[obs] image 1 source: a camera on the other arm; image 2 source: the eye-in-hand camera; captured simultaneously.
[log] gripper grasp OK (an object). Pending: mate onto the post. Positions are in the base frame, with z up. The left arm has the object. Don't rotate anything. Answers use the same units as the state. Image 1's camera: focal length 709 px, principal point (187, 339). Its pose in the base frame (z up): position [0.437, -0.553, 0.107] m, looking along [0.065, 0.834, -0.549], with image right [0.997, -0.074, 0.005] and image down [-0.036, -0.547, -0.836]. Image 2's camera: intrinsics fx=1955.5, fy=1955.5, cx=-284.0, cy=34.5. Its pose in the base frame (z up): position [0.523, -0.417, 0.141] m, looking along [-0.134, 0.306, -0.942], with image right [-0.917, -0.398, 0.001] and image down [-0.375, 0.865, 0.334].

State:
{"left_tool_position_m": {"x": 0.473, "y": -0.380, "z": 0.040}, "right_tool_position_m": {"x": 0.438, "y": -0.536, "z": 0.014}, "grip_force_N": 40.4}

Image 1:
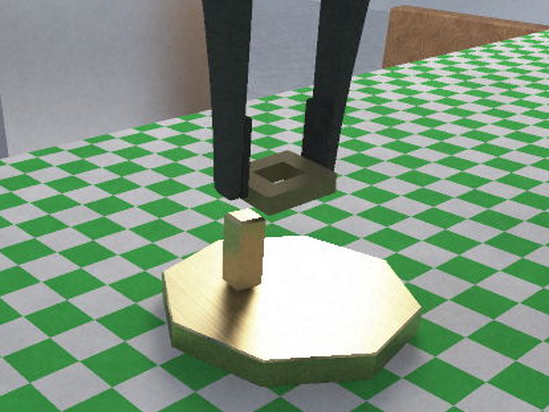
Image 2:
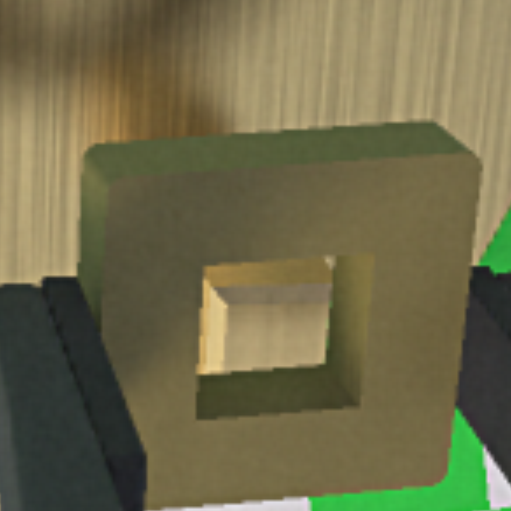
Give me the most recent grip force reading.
40.4 N

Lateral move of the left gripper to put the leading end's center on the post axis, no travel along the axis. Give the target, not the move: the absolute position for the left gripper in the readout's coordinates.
{"x": 0.465, "y": -0.374, "z": 0.040}
